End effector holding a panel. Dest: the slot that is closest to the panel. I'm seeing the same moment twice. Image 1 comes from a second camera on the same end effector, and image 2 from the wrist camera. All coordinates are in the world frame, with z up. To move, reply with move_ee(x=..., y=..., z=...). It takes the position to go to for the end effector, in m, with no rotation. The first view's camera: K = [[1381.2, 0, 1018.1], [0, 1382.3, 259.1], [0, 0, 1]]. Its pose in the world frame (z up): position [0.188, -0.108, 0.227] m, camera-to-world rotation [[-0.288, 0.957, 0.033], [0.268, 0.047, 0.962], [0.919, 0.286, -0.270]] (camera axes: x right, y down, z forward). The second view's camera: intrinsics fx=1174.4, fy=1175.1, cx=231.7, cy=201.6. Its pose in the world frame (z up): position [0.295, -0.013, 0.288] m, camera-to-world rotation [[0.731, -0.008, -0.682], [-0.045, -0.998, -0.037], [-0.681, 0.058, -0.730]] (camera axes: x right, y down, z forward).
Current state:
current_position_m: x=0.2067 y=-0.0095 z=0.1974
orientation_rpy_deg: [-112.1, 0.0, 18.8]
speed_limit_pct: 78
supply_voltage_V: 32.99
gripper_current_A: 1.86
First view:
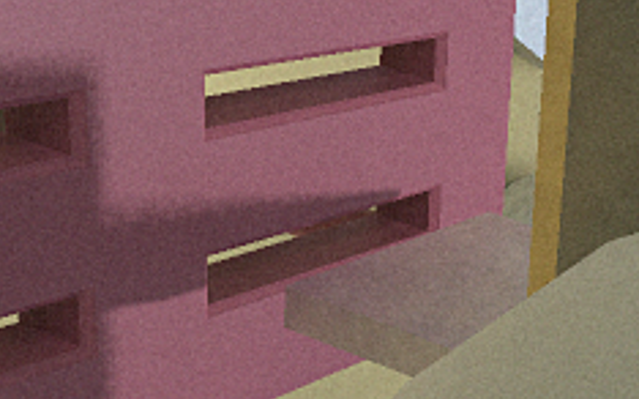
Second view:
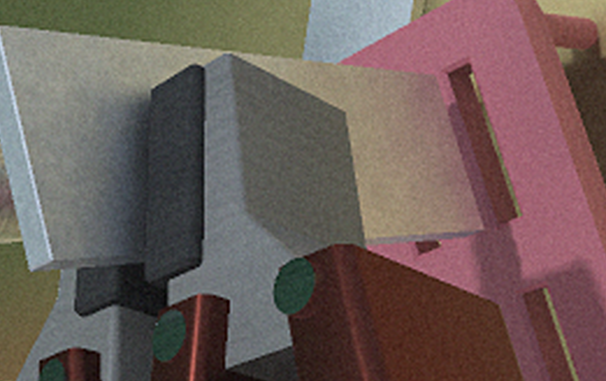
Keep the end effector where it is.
move_ee(x=0.2067, y=-0.0095, z=0.1974)

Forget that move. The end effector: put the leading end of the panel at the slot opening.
move_ee(x=0.2072, y=-0.0080, z=0.1900)

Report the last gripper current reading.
1.86 A
